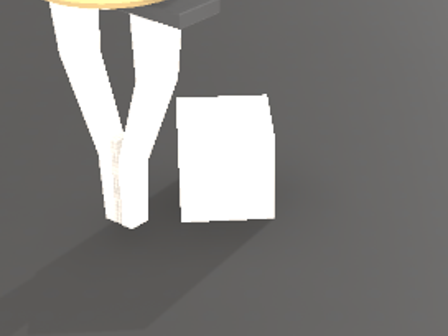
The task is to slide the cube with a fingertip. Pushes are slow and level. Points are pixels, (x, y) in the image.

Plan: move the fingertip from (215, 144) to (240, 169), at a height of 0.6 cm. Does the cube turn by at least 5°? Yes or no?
Yes
